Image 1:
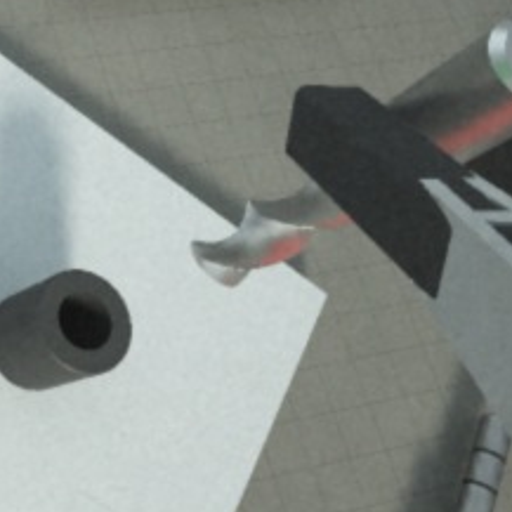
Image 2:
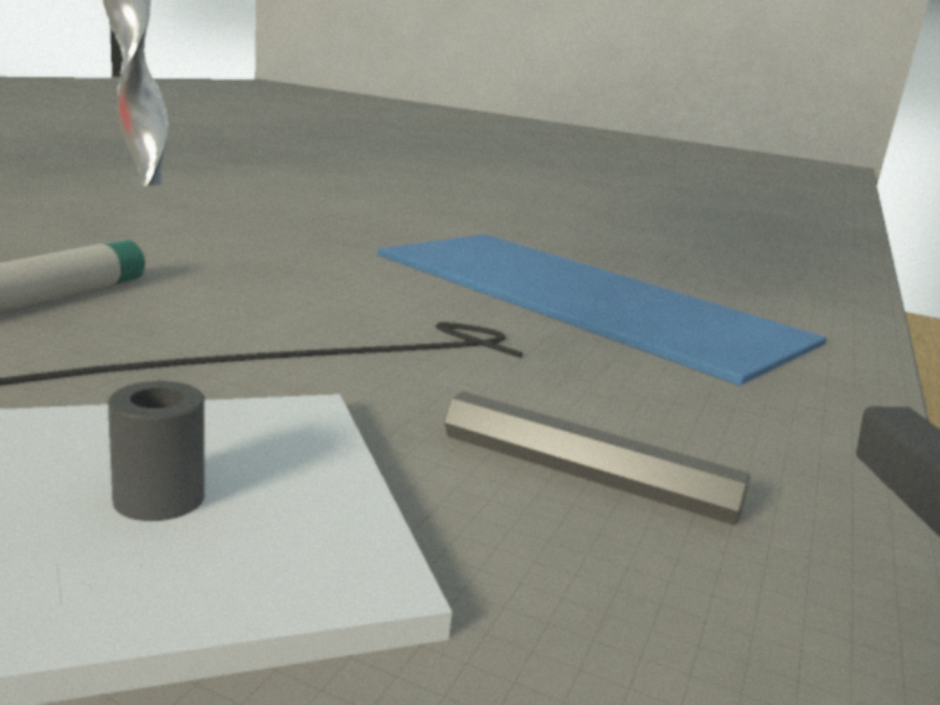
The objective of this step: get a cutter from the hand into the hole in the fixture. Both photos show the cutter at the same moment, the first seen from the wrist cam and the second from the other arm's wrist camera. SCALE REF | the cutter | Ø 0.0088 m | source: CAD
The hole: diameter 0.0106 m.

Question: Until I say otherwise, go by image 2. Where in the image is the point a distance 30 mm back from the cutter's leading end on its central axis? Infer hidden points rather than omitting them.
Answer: (129, 18)

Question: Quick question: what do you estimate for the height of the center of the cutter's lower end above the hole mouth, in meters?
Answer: 0.0441 m

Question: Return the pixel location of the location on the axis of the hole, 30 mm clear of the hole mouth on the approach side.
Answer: (153, 258)

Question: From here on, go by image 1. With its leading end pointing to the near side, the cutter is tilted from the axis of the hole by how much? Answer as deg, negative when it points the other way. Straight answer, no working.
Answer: -11

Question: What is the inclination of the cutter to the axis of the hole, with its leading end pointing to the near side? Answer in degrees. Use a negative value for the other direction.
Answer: -11

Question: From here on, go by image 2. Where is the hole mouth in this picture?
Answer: (156, 397)

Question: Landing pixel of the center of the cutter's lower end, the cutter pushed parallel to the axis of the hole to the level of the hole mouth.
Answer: (157, 395)

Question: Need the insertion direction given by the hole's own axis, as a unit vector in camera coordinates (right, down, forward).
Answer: [-0.11, 0.93, 0.35]

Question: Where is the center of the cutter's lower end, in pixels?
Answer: (152, 185)

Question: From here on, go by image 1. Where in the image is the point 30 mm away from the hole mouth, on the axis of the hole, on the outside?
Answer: (171, 288)

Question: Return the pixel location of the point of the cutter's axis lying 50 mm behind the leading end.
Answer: (381, 158)

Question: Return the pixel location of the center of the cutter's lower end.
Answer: (213, 263)

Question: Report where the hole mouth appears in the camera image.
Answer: (85, 320)

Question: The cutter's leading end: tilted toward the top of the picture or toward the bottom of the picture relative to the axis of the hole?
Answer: down

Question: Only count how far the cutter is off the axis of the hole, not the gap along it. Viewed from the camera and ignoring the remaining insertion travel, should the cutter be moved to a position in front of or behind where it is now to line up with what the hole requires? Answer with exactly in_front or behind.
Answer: behind

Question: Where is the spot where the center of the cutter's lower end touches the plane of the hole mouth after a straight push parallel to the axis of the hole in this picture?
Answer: (78, 315)
